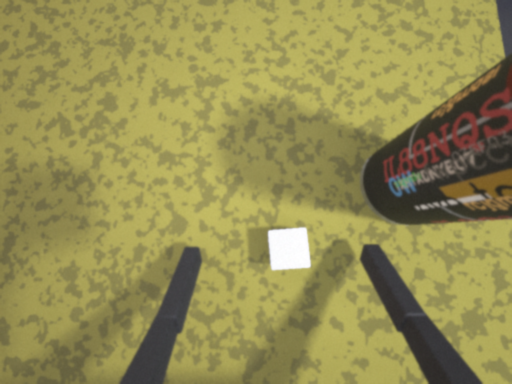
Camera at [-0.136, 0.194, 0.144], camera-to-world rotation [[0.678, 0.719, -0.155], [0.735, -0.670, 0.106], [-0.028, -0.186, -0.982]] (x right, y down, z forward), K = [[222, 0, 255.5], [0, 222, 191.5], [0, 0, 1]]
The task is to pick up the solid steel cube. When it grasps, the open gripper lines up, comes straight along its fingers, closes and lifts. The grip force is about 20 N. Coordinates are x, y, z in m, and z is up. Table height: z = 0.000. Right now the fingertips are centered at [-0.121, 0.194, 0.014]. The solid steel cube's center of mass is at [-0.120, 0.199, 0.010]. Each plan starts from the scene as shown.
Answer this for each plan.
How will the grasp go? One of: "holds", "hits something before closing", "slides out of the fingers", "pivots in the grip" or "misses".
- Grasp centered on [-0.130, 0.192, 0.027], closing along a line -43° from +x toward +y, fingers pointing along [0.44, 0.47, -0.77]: misses
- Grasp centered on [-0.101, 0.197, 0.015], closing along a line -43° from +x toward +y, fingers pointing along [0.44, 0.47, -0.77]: holds
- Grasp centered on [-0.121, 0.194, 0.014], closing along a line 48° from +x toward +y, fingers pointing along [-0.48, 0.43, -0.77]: holds
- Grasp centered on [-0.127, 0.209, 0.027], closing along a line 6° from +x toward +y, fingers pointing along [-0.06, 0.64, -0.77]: misses
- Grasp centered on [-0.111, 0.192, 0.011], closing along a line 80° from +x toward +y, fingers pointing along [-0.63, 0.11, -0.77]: slides out of the fingers
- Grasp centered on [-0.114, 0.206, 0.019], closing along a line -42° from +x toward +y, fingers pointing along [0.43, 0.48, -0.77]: holds
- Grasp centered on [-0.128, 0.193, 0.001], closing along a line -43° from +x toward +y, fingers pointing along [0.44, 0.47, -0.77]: hits something before closing
